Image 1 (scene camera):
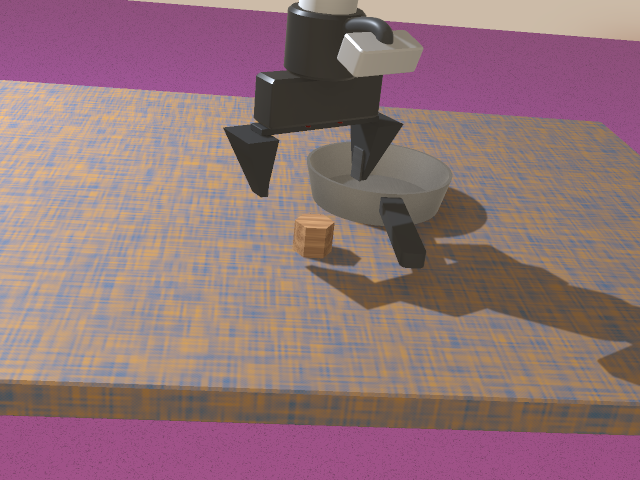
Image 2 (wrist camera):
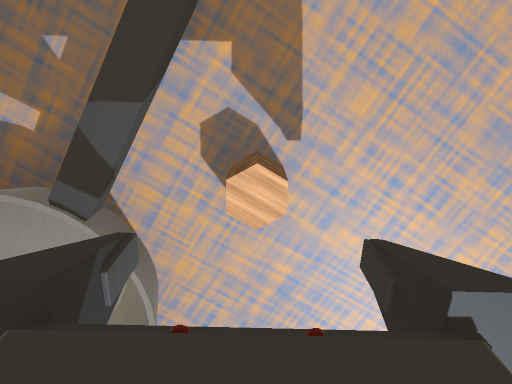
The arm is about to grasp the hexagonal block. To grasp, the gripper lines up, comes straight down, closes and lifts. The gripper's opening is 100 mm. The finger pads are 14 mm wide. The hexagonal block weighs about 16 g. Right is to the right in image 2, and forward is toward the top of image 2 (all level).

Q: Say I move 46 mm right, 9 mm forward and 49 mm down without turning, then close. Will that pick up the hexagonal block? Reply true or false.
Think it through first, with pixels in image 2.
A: Open fingertips: (244, 192) and (415, 197)
Their height above the table: 9 mm
Way in: a finger hits the hexagonal block at (242, 192).
Answer: false

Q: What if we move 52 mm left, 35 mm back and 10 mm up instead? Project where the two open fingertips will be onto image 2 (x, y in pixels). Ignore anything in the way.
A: (24, 326) and (245, 331)

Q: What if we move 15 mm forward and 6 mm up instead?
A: (129, 221) and (369, 227)

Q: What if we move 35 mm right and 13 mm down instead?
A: (219, 234) and (424, 239)

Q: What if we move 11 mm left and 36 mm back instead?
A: (124, 314) and (331, 319)
